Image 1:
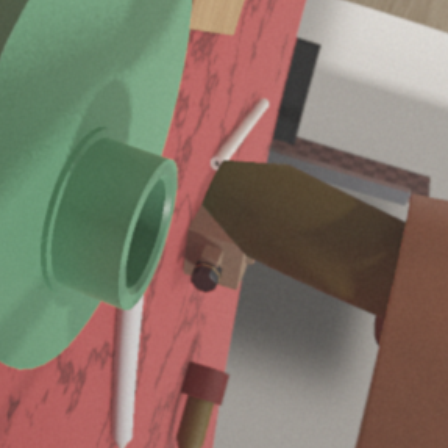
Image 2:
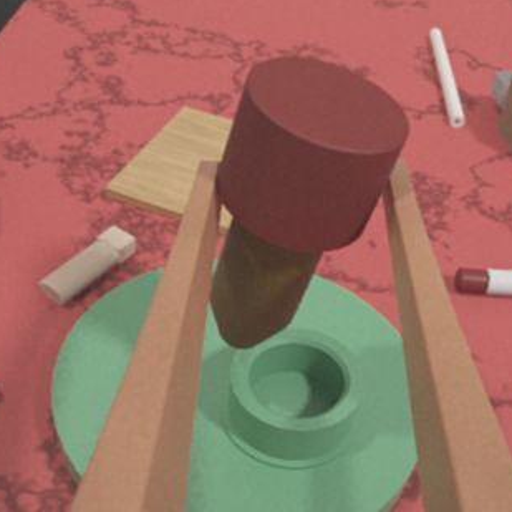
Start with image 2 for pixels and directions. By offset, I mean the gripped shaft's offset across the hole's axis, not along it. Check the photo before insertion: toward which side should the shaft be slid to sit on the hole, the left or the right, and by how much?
The right, 15.8 mm
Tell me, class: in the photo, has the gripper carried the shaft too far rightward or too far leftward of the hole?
It has carried it too far leftward.
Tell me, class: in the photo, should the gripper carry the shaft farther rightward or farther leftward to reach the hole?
It should carry it farther rightward.
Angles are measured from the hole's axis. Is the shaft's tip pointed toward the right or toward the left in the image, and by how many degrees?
Toward the left, 11°
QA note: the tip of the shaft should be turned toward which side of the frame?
Right
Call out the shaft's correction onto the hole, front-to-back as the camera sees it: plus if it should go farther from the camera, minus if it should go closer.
-2.8 mm
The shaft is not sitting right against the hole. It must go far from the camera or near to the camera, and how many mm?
Near to the camera, by 2.8 mm.
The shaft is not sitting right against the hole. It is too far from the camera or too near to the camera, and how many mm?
Too far from the camera, by 2.8 mm.
